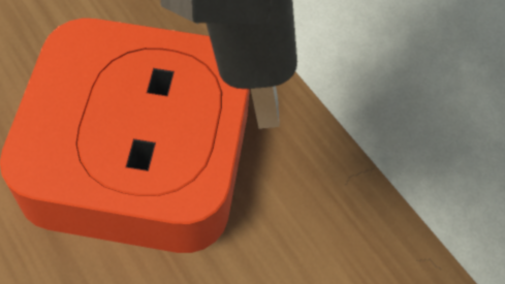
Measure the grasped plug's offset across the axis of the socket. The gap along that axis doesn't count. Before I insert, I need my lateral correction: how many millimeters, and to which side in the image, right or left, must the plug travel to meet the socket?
26.7 mm, left
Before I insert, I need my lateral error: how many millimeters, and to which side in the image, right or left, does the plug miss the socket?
26.7 mm, right
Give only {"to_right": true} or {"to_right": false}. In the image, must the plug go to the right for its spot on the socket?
{"to_right": false}
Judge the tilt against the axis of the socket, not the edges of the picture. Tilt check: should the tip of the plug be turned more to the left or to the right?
left
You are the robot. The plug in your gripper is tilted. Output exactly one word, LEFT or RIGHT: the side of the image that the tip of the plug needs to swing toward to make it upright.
LEFT
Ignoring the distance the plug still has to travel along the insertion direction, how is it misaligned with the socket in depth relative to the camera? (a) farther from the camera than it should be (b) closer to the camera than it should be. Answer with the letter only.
b
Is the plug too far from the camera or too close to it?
Too close to the camera, by 12.1 mm.
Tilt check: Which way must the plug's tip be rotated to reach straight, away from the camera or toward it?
The tip must be rotated 3° away from the camera.
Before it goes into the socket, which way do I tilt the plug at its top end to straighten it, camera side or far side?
Camera side
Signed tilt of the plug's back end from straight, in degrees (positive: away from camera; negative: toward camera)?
+3°
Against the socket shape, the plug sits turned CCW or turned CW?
CCW
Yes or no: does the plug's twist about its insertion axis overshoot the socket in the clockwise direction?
No
